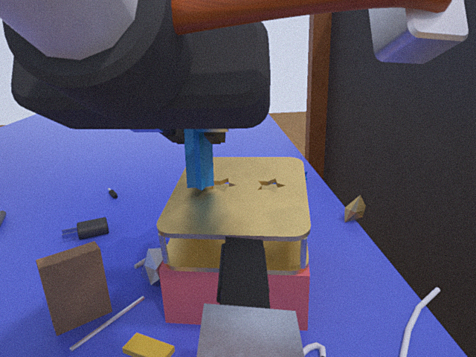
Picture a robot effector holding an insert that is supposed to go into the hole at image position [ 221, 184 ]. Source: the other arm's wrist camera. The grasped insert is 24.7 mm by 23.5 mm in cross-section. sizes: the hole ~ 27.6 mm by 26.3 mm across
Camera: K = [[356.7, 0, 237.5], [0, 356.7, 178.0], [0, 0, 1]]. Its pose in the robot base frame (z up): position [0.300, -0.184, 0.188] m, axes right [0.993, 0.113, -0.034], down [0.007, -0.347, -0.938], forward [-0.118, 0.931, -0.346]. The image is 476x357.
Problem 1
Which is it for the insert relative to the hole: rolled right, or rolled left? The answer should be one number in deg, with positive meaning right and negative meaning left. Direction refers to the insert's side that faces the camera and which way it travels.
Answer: 0

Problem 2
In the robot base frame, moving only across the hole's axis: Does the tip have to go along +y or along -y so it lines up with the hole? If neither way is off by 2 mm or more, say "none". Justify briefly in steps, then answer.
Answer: Move right ≈ 19.7 mm, along [0.98, 0.22, 0.03]
Move to the far side ≈ 4.4 mm, along [-0.22, 0.96, 0.14]
y: 19.7 × 0.22 + 4.4 × 0.96 = 8.6 mm
=> +y

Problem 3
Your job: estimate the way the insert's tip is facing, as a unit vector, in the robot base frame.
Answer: [-0.03, 0.01, -1.00]

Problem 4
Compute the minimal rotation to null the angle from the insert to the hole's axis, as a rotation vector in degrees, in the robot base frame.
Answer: [8, -2, 0]

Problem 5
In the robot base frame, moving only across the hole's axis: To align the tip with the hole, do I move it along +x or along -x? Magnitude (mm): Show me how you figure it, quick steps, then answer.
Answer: Move right ≈ 19.7 mm, along [0.98, 0.22, 0.03]
Move to the far side ≈ 4.4 mm, along [-0.22, 0.96, 0.14]
x: 19.7 × 0.98 + 4.4 × -0.22 = 18.3 mm
=> +x, 18.3 mm

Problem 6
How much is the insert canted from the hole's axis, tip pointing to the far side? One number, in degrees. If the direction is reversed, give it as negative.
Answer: -7

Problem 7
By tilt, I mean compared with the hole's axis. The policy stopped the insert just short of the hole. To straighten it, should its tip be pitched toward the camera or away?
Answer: Its tip should be pitched away from the camera.

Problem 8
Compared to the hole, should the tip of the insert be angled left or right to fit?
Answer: Right.

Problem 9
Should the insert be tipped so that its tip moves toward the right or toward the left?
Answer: Its tip should move toward the right.

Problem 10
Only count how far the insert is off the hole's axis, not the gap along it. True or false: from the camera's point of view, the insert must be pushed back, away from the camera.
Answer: True

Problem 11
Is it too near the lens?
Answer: Yes
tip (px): (200, 185)
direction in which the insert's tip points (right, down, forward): [0.01, 0.93, 0.36]
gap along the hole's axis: 4.4 mm
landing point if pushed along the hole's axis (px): (200, 189)
